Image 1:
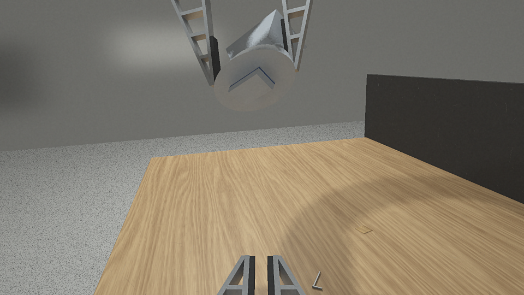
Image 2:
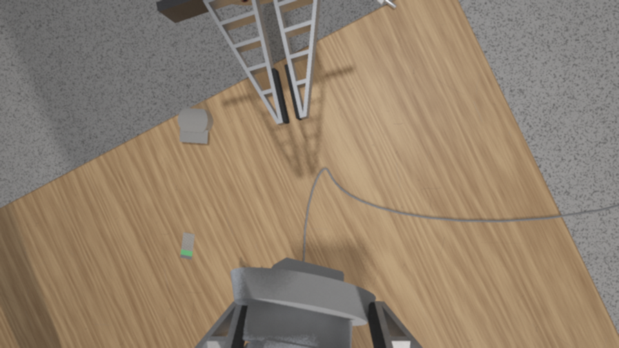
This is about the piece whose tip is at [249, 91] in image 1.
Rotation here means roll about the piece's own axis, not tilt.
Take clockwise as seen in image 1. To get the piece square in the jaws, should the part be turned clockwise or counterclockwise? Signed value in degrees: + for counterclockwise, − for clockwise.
-26

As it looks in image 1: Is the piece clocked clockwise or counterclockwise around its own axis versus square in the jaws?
Counterclockwise

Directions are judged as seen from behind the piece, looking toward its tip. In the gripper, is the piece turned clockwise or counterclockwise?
Clockwise

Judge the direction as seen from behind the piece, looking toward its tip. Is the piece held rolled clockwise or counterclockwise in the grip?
Clockwise
